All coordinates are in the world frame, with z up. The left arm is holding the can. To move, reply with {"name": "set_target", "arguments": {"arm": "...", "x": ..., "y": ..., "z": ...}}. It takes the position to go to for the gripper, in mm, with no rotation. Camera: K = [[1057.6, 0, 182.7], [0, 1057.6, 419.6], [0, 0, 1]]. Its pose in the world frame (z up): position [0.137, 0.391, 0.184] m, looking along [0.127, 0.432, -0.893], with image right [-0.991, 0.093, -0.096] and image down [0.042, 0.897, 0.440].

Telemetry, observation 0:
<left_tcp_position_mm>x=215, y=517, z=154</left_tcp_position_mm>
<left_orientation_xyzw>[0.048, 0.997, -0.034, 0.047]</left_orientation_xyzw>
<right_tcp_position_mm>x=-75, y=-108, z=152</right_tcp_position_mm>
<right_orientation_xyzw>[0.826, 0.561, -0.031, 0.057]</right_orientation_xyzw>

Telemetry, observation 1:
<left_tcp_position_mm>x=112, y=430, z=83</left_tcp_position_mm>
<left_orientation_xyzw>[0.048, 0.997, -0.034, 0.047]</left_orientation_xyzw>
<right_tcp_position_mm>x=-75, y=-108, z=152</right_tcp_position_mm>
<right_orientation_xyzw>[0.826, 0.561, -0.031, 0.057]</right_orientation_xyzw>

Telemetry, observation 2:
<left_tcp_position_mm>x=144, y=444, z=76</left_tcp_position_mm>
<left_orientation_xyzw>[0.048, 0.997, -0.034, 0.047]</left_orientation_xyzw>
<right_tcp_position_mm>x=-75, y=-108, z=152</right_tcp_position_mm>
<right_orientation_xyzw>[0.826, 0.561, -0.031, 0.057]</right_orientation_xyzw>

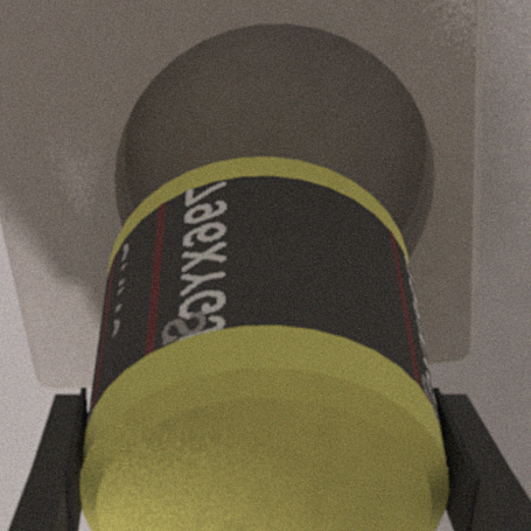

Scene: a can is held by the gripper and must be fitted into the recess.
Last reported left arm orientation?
[0.048, 0.997, -0.034, 0.047]

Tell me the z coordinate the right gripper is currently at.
152 mm

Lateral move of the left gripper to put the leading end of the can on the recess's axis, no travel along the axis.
{"name": "set_target", "arguments": {"arm": "left", "x": 141, "y": 434, "z": 77}}
